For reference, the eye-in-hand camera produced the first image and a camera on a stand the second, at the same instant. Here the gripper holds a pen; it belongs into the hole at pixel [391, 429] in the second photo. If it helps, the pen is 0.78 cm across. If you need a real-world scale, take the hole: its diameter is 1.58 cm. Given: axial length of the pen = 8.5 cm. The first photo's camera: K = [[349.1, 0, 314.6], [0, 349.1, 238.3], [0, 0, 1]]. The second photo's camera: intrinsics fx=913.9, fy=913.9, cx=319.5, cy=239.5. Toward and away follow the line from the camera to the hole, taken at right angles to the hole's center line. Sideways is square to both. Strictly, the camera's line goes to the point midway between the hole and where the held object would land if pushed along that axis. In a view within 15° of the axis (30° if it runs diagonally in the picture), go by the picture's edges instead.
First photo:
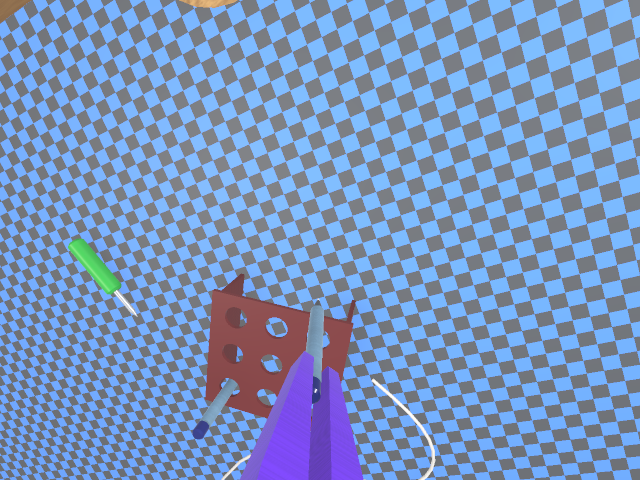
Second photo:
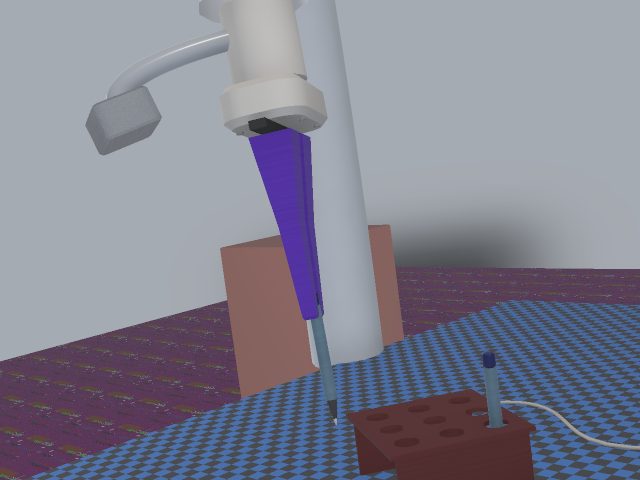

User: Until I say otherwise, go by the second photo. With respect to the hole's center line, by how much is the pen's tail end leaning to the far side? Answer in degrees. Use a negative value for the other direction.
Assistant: 9

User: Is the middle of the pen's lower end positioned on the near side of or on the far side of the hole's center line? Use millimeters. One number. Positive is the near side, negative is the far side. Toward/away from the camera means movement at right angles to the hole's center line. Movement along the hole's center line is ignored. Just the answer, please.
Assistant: -16.8

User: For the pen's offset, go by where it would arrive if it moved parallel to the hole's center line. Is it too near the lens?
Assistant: No

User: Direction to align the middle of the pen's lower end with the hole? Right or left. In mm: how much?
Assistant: 34.0 mm right

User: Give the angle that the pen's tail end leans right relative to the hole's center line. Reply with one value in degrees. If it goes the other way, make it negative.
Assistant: -3

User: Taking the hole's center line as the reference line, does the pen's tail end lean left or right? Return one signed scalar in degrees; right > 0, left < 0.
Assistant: -3
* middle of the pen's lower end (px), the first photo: (318, 298)
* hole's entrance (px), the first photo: (276, 328)
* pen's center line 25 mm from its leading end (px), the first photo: (316, 319)
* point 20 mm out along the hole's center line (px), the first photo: (265, 345)
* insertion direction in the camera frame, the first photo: [0.21, -0.26, 0.94]
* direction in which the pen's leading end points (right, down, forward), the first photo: [0.04, -0.28, 0.96]
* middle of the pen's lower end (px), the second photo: (336, 424)
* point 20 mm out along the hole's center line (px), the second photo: (387, 397)
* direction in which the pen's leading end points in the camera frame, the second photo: [0.18, 0.98, -0.06]
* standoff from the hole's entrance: 1.7 mm
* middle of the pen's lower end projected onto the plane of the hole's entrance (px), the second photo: (336, 427)
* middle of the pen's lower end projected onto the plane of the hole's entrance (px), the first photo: (318, 297)

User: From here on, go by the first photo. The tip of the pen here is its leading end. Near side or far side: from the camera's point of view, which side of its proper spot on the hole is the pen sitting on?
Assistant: Near side

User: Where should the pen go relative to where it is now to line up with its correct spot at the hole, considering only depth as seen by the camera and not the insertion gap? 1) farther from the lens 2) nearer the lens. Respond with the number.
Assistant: 1
